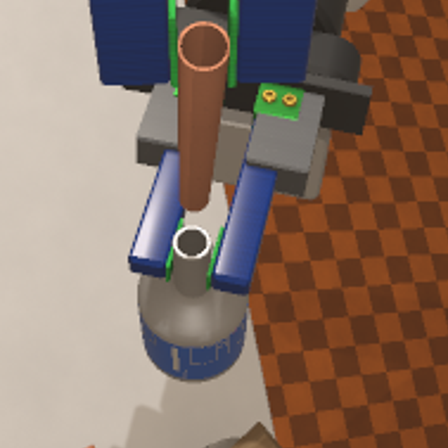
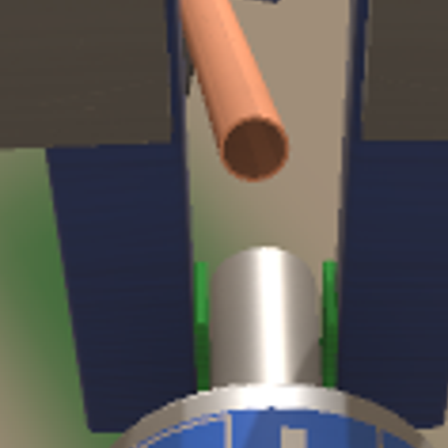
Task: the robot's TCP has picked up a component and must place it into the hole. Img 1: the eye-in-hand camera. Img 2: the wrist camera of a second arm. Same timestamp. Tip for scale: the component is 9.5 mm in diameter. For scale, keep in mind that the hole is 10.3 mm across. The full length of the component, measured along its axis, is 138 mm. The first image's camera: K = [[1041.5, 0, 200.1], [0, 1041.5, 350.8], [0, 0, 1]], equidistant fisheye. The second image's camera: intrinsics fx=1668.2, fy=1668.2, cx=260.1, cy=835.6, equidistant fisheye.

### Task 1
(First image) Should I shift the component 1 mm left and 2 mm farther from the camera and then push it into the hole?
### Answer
Not yet. That move goes the wrong way. Swing the component's tail end 18° farther from the camera, pivoting on its tip. Move the component 1 mm left and 2 mm closer to the camera. Then push it straight in.
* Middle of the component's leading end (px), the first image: (194, 197)
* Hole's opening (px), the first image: (191, 242)
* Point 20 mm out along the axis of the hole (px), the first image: (191, 213)
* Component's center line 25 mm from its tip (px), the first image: (195, 179)
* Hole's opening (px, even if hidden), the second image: (263, 286)
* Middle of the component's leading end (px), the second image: (254, 149)
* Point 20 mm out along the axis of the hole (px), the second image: (260, 192)
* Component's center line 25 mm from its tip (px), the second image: (236, 100)
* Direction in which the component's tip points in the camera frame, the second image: [0.11, 0.65, -0.75]
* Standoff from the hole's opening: 28 mm
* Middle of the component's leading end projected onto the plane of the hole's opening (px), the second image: (257, 276)
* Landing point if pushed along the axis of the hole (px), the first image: (194, 238)

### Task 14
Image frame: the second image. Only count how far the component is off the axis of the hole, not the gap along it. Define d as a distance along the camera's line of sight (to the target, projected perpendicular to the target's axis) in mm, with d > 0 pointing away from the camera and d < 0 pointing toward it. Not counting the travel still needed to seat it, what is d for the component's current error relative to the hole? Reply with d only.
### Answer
-2

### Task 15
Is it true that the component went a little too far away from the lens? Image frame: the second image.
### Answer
No
